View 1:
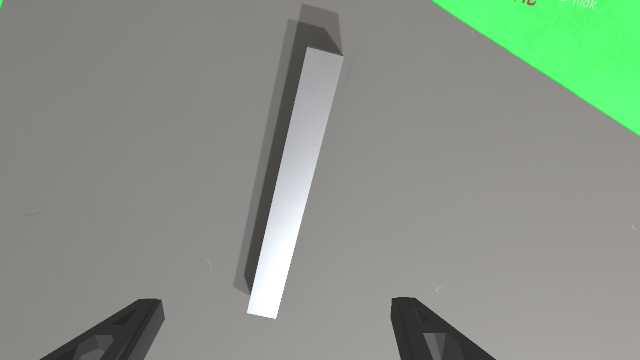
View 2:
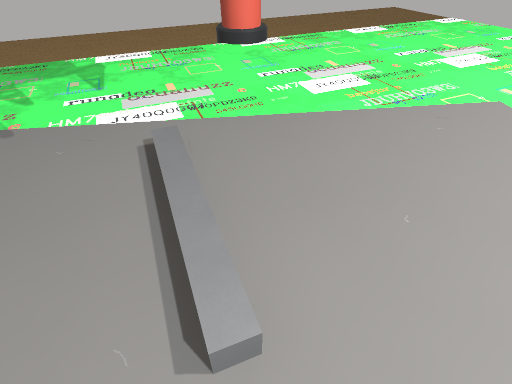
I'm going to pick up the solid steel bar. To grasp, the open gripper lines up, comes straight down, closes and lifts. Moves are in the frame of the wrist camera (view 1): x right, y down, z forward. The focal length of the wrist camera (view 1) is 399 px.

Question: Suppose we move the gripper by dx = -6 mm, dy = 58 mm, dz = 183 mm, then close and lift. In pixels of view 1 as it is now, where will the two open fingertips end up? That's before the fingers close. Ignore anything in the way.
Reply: [258, 306] and [336, 306]

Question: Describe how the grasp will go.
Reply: A finger hits the solid steel bar on the way in.

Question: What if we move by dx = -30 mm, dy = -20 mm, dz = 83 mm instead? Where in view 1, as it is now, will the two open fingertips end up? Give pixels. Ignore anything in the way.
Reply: [170, 204] and [291, 203]

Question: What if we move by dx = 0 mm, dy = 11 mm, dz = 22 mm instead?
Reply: [192, 322] and [377, 321]

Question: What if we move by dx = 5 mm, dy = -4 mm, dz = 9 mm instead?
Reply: [197, 282] and [406, 281]

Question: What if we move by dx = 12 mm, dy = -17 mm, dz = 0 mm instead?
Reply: [214, 237] and [441, 236]

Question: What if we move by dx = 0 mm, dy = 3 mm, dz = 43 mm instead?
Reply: [212, 276] and [368, 275]

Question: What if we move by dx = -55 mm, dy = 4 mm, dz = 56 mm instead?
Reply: [77, 270] and [220, 270]

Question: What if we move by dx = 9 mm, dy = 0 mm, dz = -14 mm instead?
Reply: [181, 330] and [447, 329]

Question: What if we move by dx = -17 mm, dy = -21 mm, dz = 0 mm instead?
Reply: [90, 222] and [317, 220]
